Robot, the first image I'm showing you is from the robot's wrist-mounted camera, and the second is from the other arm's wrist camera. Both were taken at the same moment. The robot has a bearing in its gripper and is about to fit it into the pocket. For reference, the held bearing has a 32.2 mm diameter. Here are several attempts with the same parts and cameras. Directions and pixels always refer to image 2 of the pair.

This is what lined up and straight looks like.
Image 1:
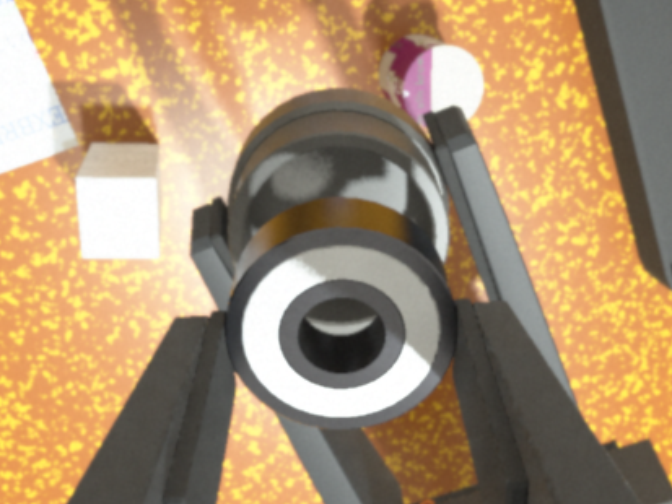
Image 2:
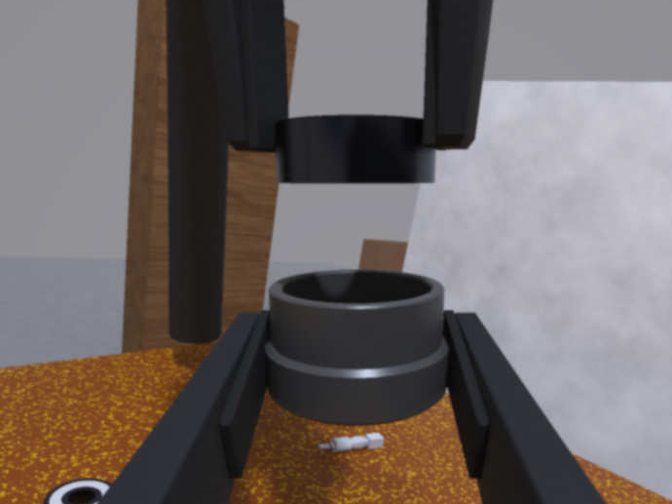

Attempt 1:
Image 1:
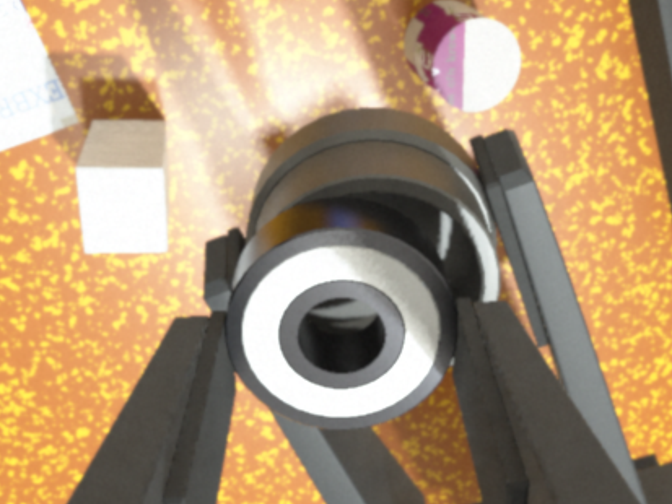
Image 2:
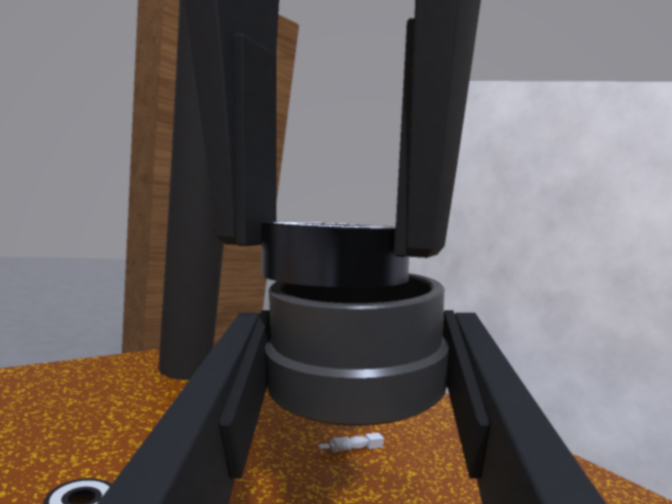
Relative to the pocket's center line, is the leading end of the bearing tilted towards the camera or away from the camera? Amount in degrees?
Towards, 4°

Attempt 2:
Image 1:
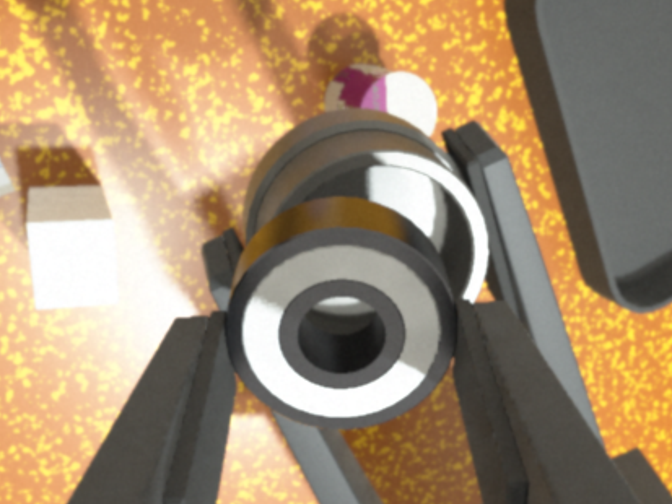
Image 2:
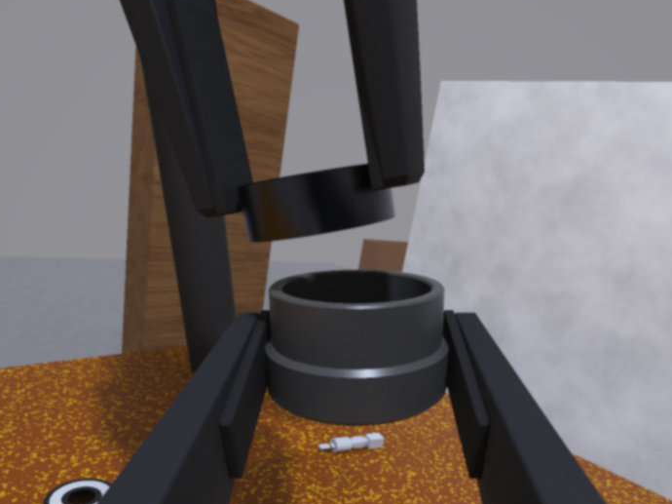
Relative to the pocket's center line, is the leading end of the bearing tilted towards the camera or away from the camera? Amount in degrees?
Towards, 1°
